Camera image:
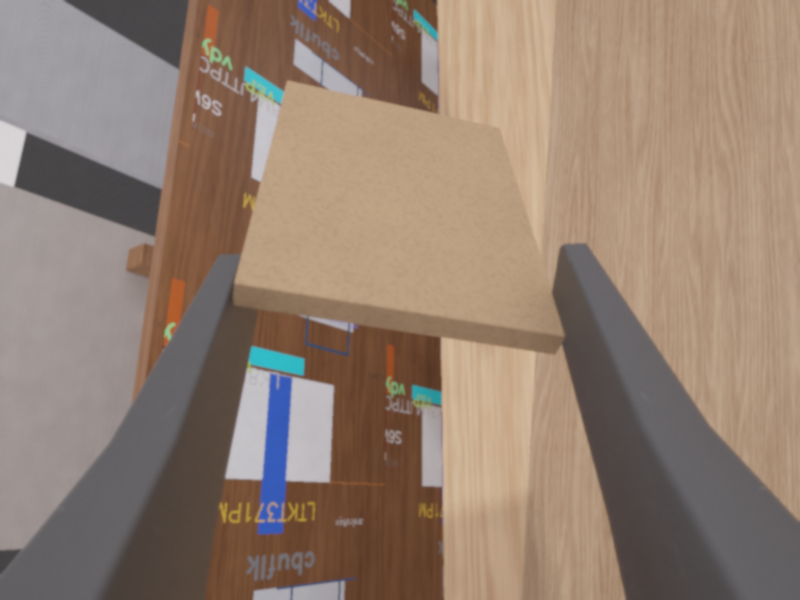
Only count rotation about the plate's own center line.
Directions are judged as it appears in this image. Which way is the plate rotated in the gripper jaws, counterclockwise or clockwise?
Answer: clockwise
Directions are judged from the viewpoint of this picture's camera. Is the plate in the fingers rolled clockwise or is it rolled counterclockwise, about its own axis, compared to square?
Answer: clockwise
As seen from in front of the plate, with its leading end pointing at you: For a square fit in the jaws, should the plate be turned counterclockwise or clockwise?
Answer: clockwise
